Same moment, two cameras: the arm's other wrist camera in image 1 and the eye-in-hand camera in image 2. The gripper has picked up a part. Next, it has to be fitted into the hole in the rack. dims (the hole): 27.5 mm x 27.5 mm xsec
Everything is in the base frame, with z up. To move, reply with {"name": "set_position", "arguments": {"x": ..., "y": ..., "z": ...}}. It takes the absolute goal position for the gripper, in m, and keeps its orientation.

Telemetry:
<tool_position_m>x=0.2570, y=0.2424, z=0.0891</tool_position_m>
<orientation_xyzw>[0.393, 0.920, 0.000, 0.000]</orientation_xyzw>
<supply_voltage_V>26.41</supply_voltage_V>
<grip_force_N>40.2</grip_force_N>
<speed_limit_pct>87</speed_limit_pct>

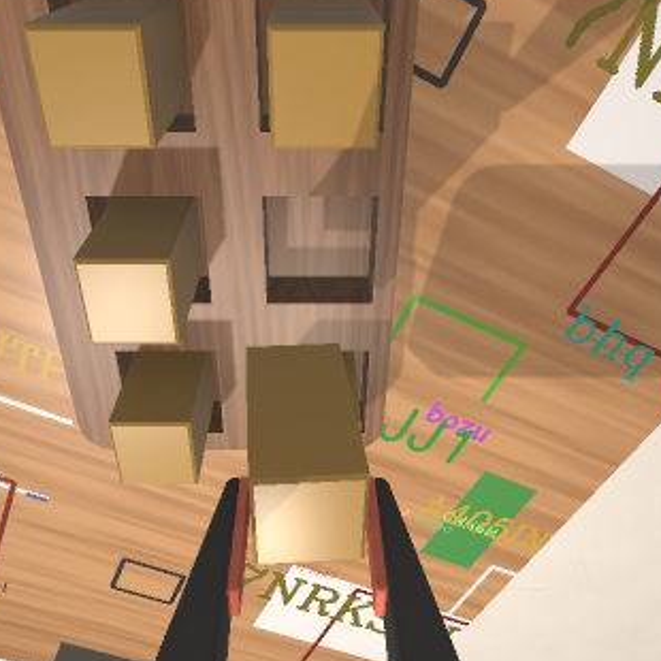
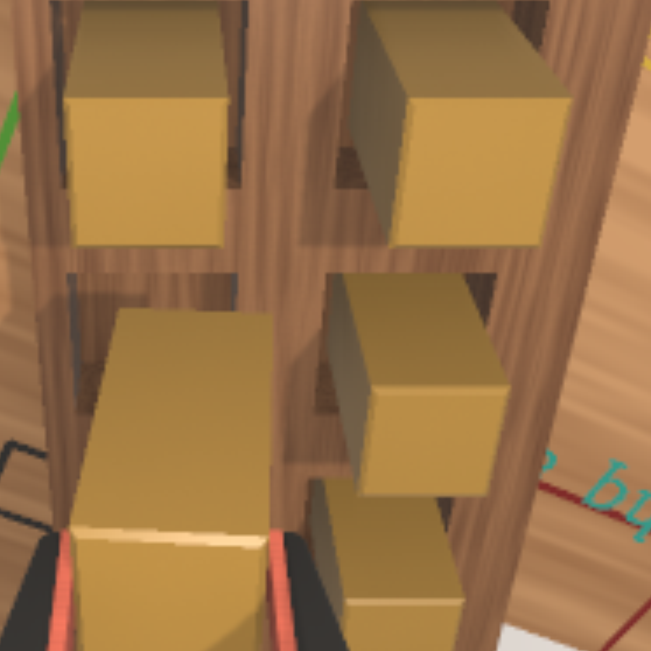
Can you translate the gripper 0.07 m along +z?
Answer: {"name": "set_position", "arguments": {"x": 0.2570, "y": 0.2424, "z": 0.1591}}
